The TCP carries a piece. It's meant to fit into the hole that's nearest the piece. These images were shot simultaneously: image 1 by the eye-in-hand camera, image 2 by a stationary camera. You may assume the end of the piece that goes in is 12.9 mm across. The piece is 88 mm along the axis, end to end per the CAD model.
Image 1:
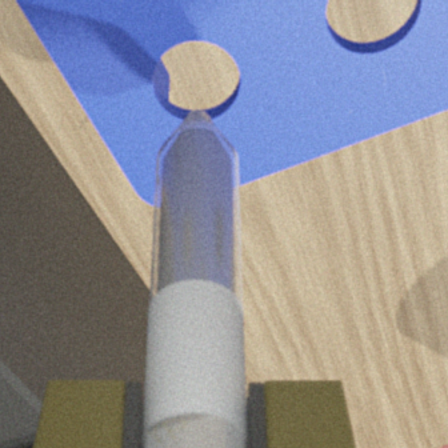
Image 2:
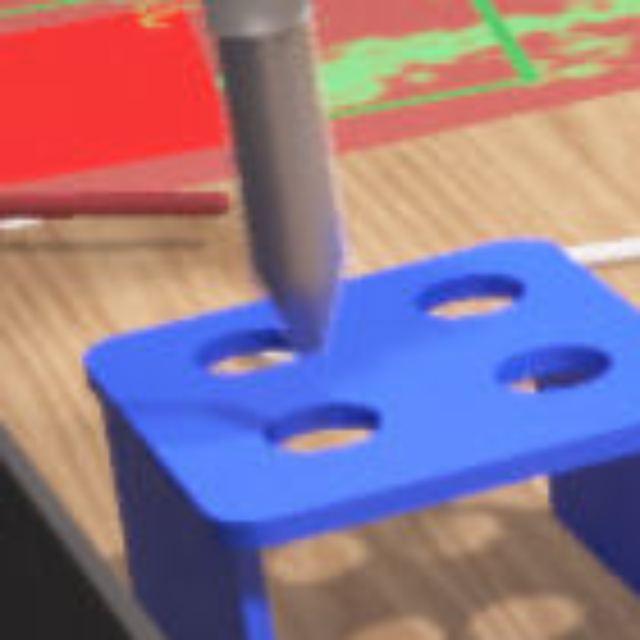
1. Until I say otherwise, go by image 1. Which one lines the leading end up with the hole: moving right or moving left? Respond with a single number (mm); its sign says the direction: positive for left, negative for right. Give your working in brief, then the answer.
Leading end at (197, 118), hole at (196, 83)
Gap along the axis ≈ 9.5 mm
Pushed straight in, it lands at (197, 83)
Its miss has a component of 0.9 px right
Scale that way ≈ 5.92 px/mm
Offset = 0.9 / 5.92 = 0.2 mm
So: +0.2

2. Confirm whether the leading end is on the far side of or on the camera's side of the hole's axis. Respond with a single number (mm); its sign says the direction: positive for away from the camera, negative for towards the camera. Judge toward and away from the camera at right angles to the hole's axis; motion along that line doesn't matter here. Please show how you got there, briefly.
Image 1: leading end at (197, 118), hole at (196, 83)
Image 2: leading end at (313, 355), hole at (322, 427)
Let g be the gap along the axis, d the offset away from image 1's camera, and s the offset to the right in image 1
s ≈ 0.2 mm
In image 1 it looks 5.2 mm out along the axis: 0.55 g + 0.84 d = 5.2
In image 2 it looks 8.8 mm out along the axis: 0.93 g - 0.37 d - 0.06 s = 8.8
Solving: g = 9.5 mm, d = 0.0 mm
So: 0.0
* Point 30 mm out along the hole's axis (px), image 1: (196, 202)
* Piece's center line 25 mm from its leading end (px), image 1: (196, 222)
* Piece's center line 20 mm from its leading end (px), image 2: (288, 201)
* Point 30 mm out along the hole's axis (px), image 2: (287, 197)
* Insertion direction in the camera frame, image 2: [0.15, 0.96, 0.23]
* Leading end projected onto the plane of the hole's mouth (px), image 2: (323, 427)
